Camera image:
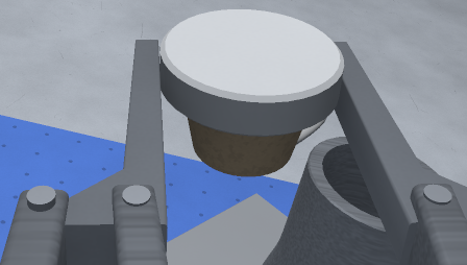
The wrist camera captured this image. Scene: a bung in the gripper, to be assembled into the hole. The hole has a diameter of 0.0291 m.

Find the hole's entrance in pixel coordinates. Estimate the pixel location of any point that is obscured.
x=381, y=180

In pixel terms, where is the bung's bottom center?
x=242, y=145

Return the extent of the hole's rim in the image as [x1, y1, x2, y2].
[322, 143, 442, 223]

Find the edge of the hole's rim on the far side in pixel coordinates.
x=387, y=150

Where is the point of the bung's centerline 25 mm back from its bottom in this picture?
x=251, y=51

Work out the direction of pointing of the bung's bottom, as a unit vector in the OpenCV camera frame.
[-0.05, 0.88, 0.47]

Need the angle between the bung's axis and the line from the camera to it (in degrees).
54°

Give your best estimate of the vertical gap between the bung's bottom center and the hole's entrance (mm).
3.4 mm

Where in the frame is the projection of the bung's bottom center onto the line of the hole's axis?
x=386, y=169

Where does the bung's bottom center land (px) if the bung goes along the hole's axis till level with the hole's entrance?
x=238, y=156

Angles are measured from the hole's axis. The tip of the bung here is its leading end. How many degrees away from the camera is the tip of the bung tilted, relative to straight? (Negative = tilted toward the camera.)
4°

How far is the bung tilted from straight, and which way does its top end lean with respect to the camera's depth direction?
4 degrees, top end toward the camera

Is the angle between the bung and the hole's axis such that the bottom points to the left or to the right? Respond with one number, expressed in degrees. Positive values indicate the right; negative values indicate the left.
8

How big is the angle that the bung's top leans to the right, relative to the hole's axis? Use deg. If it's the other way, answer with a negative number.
-8
